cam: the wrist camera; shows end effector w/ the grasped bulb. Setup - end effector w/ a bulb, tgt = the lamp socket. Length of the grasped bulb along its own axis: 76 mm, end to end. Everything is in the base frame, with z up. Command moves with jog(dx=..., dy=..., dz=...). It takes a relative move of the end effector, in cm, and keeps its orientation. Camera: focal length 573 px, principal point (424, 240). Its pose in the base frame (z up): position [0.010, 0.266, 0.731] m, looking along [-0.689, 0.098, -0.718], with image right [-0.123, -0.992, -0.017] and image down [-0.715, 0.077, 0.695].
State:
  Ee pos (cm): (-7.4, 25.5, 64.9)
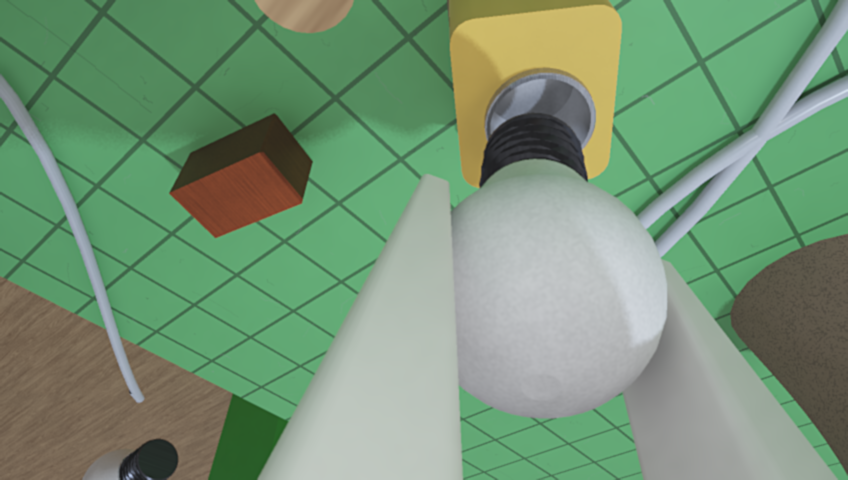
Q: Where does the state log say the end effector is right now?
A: (-7.4, 25.5, 64.9)
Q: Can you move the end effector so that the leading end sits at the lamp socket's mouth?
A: jog(dx=0.2, dy=-0.4, dz=-1.0)
